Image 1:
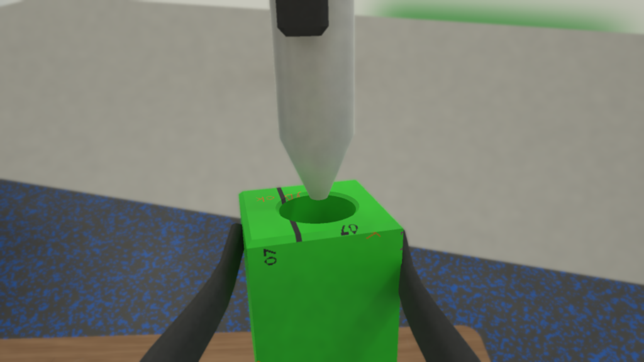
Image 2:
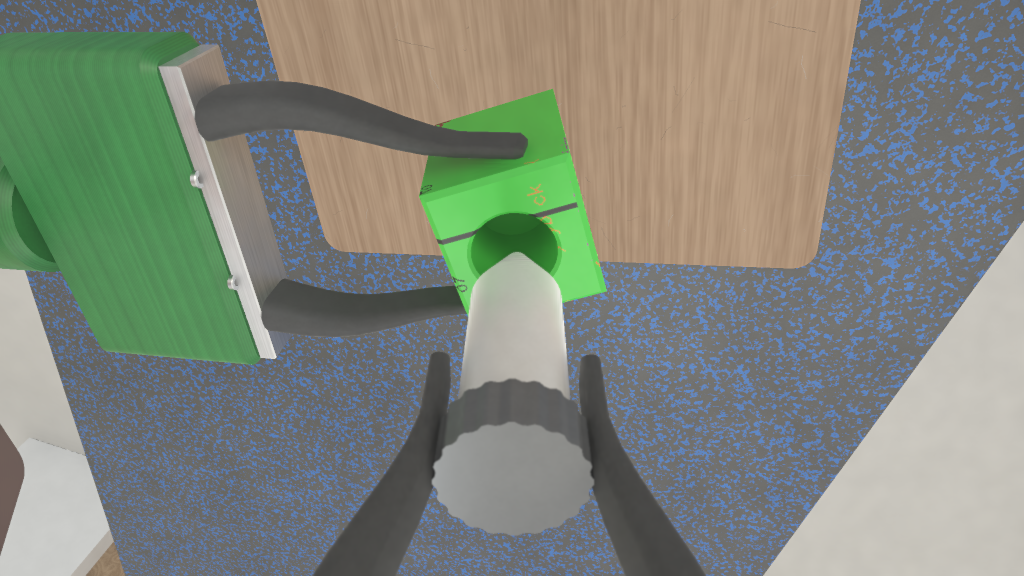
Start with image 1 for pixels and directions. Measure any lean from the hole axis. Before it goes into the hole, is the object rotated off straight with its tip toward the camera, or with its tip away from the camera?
It's rotated with its tip away from the camera.
